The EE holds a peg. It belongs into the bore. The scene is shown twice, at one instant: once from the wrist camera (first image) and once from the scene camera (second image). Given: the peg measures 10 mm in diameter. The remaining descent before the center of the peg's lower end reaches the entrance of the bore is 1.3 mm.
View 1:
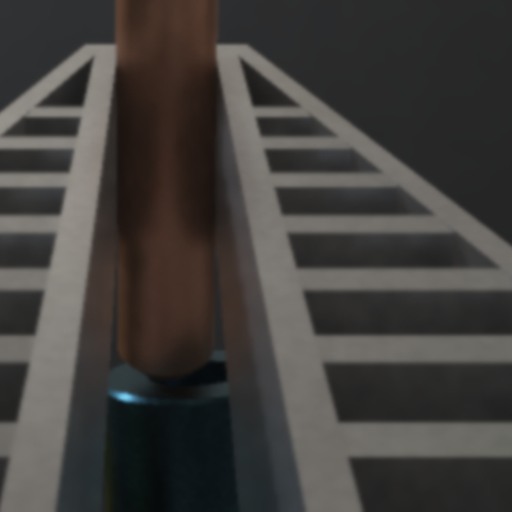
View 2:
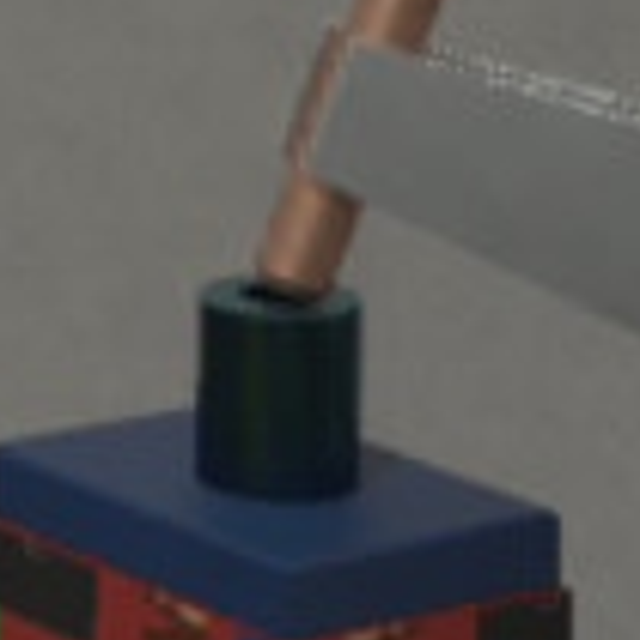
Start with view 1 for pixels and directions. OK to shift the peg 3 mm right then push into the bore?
Not yet. Swing the peg's top 3° left and 21° to the far side, pivoting on its bottom. Then make that move, and slide it straight in.
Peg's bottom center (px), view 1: (166, 361)
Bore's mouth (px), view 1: (196, 372)
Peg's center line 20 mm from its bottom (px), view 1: (166, 182)
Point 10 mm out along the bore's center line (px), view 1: (190, 272)
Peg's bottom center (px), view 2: (287, 290)
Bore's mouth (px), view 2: (281, 294)
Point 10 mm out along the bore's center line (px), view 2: (282, 215)
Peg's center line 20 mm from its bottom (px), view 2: (344, 140)
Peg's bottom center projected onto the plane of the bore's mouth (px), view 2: (286, 301)
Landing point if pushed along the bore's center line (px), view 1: (166, 374)
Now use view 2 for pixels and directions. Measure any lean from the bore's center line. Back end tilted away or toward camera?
away
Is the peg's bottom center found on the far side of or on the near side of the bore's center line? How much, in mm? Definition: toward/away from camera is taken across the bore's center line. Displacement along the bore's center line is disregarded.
3 mm to the near side
